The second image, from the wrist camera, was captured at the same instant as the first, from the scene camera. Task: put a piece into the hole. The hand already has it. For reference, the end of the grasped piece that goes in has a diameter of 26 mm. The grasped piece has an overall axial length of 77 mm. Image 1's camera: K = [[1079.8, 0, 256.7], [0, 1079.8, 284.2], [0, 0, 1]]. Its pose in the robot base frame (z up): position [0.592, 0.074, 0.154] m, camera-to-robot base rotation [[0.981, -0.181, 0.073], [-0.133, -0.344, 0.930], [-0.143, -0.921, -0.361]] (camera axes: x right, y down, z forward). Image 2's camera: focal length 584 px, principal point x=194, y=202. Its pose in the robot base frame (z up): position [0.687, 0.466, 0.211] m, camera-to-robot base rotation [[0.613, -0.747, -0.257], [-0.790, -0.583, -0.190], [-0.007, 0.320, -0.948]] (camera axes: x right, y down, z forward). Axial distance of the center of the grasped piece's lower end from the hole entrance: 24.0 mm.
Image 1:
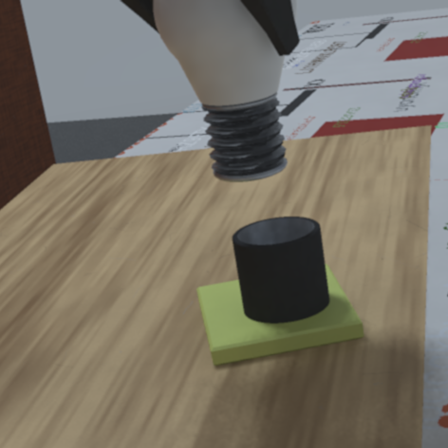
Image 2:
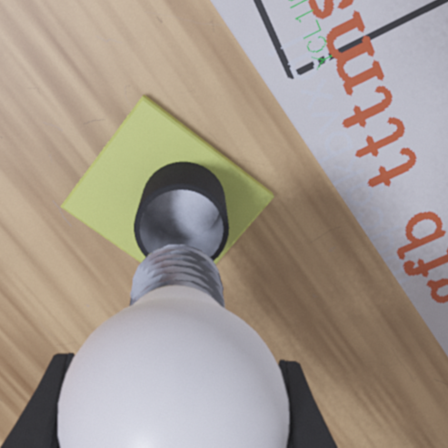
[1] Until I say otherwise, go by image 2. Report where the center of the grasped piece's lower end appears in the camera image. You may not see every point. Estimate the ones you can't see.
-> x=177, y=283

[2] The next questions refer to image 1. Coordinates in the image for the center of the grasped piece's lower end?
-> x=250, y=170

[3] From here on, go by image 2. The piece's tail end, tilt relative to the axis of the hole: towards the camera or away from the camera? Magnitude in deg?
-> 1° away

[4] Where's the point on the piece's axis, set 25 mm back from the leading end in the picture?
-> x=176, y=330

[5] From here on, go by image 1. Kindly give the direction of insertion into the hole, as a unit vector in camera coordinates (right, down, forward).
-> [0.14, 0.92, 0.36]

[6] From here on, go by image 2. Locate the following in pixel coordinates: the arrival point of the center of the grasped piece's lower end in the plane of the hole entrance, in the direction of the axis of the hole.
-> x=180, y=250

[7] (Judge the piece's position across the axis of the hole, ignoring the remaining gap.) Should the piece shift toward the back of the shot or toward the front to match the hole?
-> Toward the front

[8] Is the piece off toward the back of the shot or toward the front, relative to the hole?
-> Toward the back

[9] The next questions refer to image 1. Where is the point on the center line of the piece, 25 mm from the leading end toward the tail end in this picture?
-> x=239, y=97

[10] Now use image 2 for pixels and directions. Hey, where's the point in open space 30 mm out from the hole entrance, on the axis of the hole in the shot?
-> x=178, y=269

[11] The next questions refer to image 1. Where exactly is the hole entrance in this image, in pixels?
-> x=275, y=230

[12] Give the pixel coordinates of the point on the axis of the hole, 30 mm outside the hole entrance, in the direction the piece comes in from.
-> x=263, y=147

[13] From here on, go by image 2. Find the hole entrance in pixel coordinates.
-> x=181, y=229

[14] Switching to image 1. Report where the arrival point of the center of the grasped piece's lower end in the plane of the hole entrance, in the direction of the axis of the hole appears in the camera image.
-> x=260, y=237
